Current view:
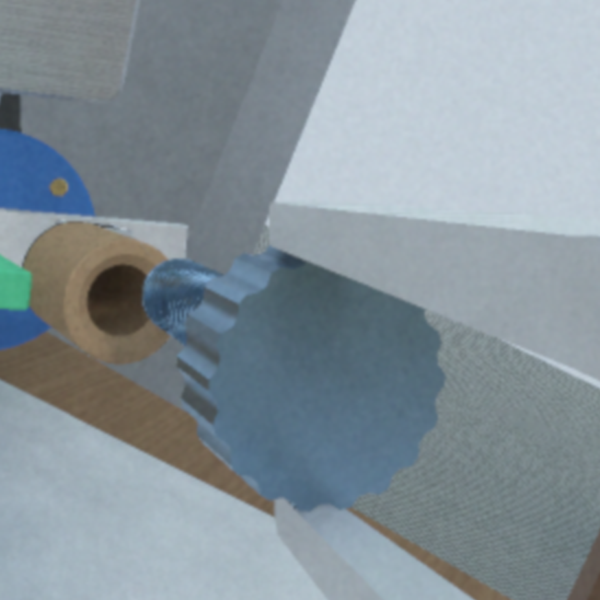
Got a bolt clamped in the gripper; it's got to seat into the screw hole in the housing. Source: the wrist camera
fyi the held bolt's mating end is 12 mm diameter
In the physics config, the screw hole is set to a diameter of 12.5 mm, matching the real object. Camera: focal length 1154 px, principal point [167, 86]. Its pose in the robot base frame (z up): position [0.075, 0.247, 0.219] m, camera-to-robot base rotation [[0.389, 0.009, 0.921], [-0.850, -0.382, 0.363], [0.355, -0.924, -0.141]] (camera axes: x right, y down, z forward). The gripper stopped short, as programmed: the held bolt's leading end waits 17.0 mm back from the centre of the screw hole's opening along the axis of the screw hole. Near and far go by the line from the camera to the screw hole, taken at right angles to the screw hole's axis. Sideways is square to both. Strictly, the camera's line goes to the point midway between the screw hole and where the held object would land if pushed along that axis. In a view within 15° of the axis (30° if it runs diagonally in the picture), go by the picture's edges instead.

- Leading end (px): [176, 294]
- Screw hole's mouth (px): [124, 302]
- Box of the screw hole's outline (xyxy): [89, 265, 159, 338]
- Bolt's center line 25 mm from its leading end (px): [230, 324]
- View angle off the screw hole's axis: 20°
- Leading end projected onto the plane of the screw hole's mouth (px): [142, 279]
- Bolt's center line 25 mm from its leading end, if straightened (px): [237, 321]
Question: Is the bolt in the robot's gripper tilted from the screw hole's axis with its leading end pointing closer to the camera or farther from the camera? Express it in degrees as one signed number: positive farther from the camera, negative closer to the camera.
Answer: 2
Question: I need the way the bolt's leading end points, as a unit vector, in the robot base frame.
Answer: [0.77, 0.59, -0.24]
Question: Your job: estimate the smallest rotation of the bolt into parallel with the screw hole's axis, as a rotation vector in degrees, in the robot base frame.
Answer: [-1, 2, 2]
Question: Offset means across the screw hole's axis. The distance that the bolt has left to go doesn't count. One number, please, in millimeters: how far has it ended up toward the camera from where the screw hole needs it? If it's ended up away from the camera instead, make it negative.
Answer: -1 mm
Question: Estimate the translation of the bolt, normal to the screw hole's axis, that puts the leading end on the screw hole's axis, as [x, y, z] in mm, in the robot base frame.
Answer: [-2.2, 0.8, -4.4]
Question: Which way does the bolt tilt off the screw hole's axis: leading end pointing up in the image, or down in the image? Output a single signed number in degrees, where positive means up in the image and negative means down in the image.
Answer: 2
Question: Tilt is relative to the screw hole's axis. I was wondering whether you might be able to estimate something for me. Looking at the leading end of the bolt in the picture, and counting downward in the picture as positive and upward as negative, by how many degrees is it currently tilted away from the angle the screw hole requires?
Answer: -2°
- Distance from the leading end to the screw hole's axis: 5 mm
